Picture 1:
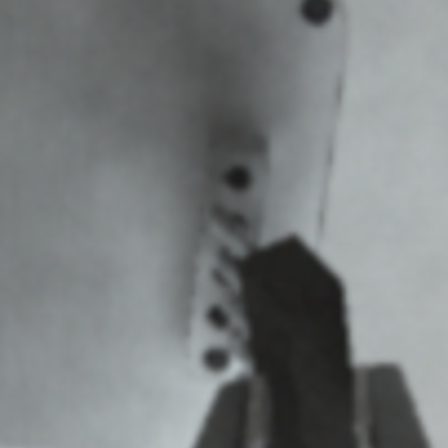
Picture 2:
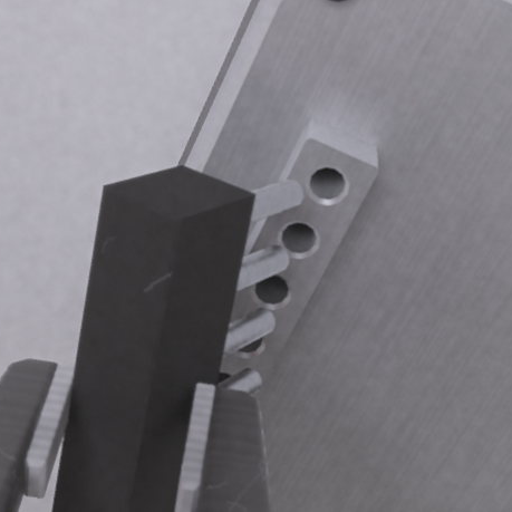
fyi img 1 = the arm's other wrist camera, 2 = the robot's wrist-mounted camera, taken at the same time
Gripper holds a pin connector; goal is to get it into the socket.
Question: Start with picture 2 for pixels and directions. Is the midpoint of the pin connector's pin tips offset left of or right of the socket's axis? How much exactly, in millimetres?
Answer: 0.4 mm left
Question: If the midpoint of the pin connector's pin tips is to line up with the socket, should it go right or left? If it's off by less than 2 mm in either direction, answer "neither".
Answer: neither
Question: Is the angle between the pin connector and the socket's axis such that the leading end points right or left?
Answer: Right
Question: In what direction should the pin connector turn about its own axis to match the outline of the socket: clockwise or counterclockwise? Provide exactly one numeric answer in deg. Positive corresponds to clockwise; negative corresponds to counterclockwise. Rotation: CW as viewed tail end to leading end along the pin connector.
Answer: +15
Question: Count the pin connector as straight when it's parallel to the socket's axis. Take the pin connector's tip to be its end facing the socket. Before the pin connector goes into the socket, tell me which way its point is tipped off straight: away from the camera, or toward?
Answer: Away
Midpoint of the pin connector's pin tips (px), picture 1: (228, 298)
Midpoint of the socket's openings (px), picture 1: (226, 272)
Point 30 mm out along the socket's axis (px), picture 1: (219, 397)
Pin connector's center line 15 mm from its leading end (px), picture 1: (278, 357)
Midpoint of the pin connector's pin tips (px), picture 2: (263, 320)
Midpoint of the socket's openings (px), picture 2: (271, 291)
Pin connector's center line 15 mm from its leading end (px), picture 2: (189, 358)
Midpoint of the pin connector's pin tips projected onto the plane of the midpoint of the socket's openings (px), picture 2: (268, 290)
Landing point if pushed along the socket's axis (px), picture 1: (229, 272)
